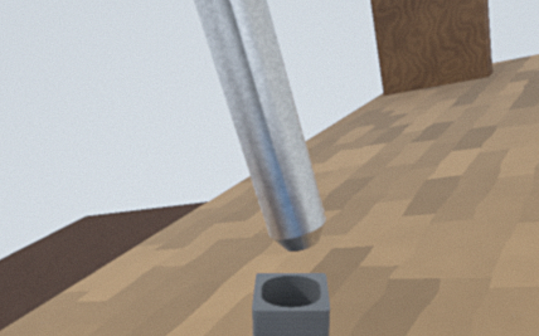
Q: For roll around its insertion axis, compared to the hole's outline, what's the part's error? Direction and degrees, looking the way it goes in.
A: Counterclockwise 4.7°

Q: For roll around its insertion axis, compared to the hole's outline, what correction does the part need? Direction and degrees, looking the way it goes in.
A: Clockwise 4.7°

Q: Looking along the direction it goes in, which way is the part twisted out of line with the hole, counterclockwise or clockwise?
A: It's twisted 4.7° counterclockwise out of line.

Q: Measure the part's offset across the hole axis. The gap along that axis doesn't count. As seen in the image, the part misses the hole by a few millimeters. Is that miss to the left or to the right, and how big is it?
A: To the right, 2.3 mm

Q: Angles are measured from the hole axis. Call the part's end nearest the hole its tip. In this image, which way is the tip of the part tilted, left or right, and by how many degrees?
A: Right, 16.4 degrees

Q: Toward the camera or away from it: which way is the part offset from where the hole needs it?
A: Toward

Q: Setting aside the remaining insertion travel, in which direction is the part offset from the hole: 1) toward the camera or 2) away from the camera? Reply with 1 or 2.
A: 1
